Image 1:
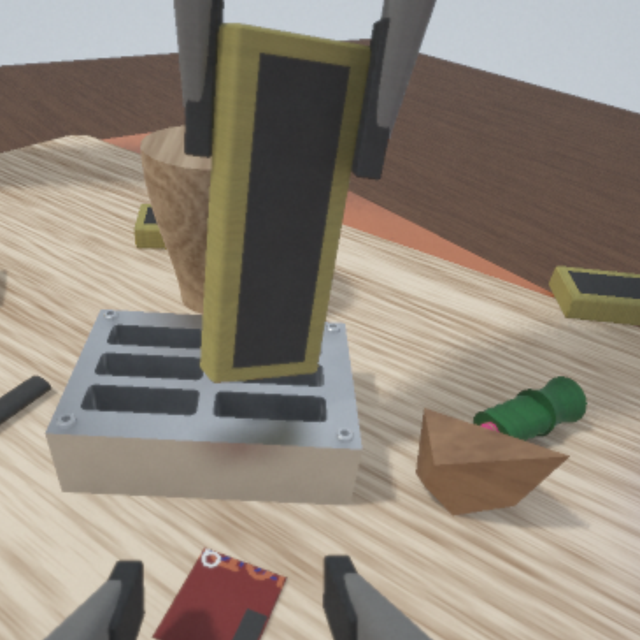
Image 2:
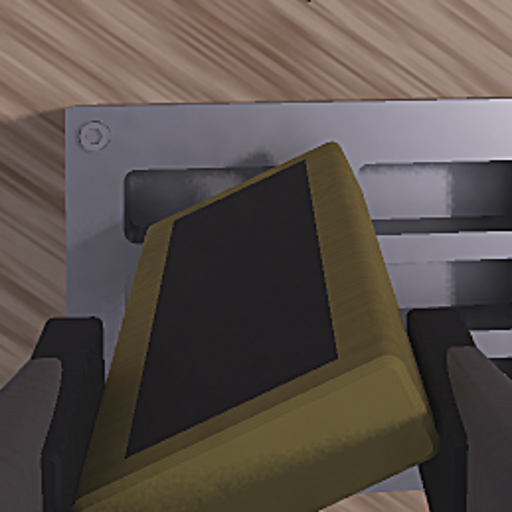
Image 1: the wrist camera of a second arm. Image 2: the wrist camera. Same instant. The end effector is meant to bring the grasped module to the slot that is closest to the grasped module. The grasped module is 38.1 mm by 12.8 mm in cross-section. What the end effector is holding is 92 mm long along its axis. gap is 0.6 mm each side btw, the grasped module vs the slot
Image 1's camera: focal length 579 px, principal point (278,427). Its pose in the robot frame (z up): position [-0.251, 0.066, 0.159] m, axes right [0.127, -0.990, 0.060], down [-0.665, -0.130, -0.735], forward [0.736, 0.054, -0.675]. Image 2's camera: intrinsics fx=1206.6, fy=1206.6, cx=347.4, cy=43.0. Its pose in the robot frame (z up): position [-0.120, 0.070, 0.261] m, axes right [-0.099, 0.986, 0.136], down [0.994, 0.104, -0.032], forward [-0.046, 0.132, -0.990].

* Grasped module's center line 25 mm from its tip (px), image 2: (255,260)
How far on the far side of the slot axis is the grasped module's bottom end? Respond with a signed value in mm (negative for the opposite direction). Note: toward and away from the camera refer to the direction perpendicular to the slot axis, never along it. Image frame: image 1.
0.2
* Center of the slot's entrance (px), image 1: (270,406)
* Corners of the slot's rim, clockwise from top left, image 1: (215,390), (325,396), (327,422), (212,416)
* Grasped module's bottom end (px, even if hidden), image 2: (255,213)
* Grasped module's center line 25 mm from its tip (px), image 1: (268,297)
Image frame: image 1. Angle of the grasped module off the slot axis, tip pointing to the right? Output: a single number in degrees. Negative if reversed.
-3
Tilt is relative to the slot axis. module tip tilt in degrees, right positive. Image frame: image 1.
-3
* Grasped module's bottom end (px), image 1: (259,370)
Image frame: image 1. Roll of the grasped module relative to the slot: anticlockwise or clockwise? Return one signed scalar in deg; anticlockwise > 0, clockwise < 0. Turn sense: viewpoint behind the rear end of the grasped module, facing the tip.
25
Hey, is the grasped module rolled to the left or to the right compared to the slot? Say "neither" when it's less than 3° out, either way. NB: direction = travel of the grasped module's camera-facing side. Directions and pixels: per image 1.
Right
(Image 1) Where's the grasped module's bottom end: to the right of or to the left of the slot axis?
Left
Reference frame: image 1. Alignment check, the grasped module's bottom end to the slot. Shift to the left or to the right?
Right
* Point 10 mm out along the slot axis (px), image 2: (230,209)
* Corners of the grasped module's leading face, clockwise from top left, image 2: (150,229), (333,143), (359,196), (177,282)
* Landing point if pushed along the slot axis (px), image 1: (258,405)
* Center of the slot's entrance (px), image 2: (227,204)
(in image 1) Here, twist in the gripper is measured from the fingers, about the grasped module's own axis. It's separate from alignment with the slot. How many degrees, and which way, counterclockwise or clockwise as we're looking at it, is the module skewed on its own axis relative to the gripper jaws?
25 degrees counterclockwise
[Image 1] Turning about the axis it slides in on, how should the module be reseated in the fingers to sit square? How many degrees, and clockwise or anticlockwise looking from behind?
25 degrees clockwise
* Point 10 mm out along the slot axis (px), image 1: (271,383)
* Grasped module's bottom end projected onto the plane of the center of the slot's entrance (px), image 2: (250,204)
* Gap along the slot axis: 15.0 mm
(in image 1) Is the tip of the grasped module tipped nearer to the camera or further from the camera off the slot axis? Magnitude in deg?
Nearer, 11°
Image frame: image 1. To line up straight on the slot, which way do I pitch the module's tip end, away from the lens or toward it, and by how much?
Away from the lens, 11°
